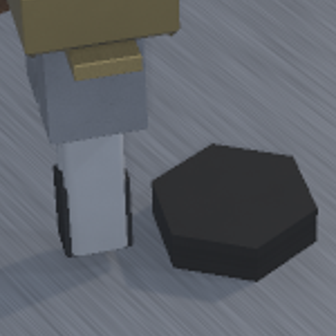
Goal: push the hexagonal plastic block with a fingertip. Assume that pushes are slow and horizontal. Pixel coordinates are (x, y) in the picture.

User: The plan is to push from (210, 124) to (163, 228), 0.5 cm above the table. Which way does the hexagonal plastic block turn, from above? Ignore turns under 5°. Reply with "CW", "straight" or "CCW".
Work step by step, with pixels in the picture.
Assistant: In the picture, it goes mostly down.
The center of mass is at (234, 211). Projected to the push's height, it's at (234, 216).
The push's line passes left of the center of mass.
Pushing down, left of the center of mass, turns it counterclockwise.
Answer: CCW
